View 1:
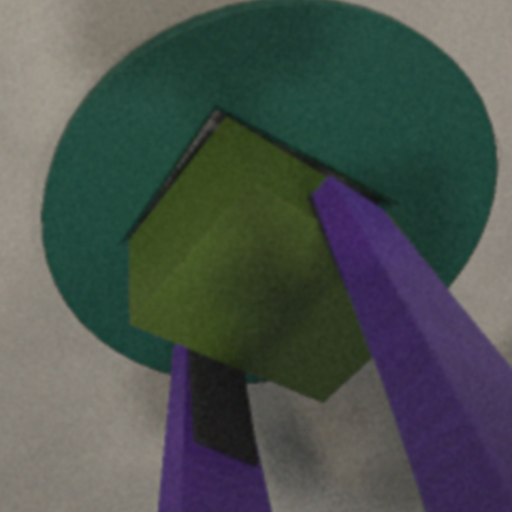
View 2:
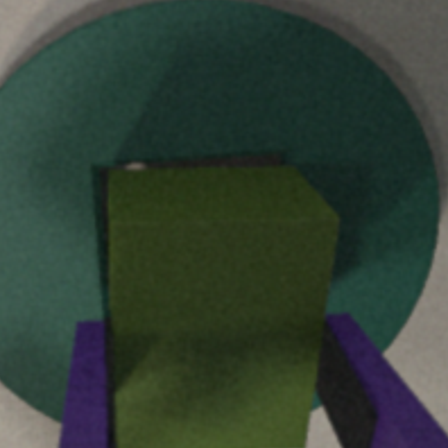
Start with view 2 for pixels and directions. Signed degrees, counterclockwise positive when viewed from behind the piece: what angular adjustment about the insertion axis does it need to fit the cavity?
+3
